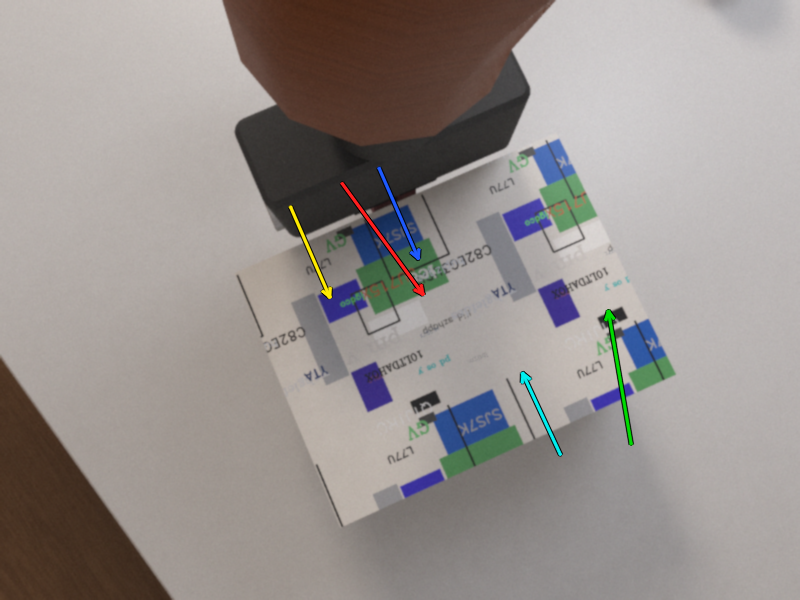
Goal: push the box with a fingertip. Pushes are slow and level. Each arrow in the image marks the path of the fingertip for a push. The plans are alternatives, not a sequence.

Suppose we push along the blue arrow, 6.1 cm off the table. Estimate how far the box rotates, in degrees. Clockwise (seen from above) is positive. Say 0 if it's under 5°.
0

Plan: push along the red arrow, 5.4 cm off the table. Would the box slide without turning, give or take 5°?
Yes
